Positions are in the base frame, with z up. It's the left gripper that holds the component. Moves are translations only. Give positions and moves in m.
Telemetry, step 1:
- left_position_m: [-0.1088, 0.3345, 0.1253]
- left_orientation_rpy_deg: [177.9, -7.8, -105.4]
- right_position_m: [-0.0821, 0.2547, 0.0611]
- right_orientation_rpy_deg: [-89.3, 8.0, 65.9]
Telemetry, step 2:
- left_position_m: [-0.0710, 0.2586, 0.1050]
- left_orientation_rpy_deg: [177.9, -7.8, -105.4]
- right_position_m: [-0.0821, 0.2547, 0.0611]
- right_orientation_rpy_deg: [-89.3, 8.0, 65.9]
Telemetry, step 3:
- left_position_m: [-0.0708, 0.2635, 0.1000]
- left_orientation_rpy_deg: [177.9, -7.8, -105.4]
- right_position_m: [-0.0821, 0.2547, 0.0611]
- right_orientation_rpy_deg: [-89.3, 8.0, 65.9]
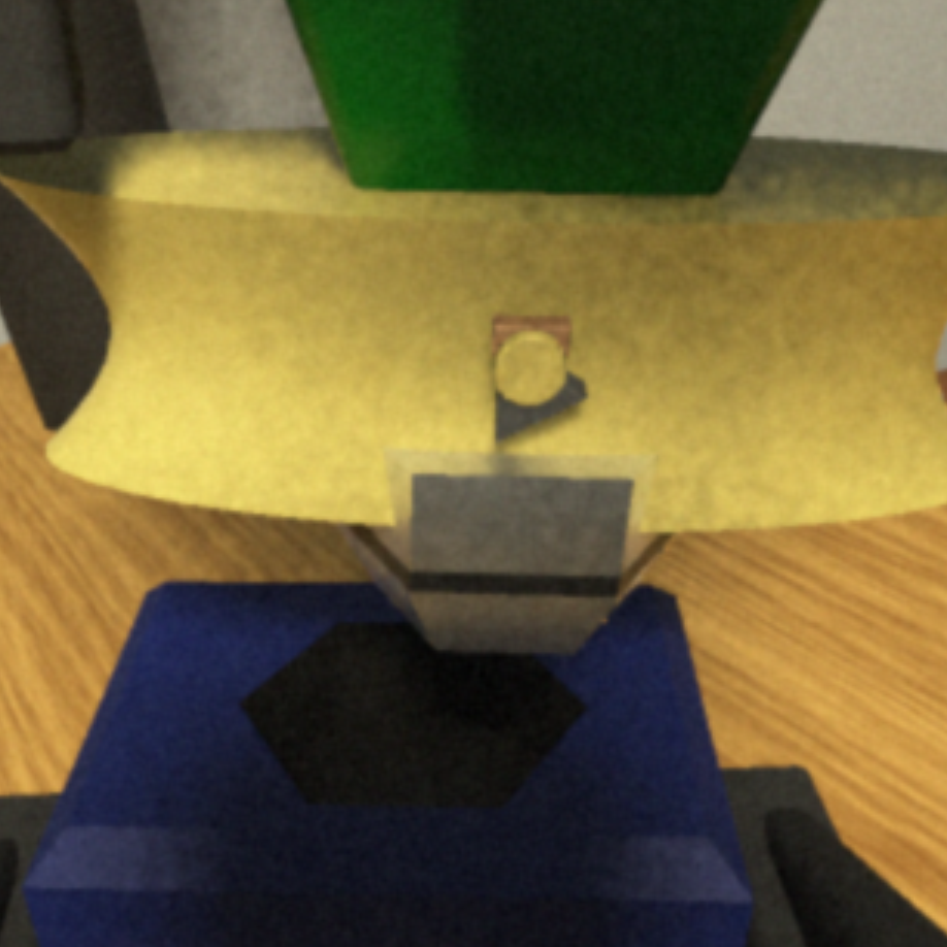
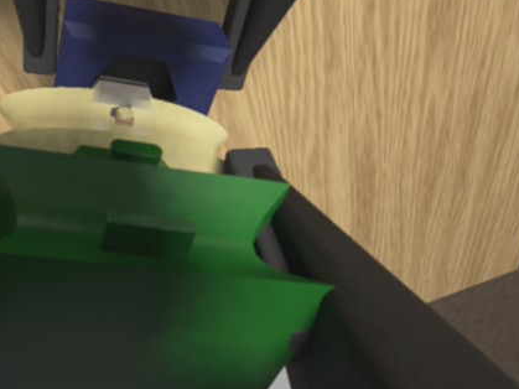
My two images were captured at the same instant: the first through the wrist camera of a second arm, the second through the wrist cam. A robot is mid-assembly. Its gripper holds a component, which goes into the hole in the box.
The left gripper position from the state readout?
[-0.0708, 0.2635, 0.1000]
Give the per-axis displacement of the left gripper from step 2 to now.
[0.0002, 0.0049, -0.0050]
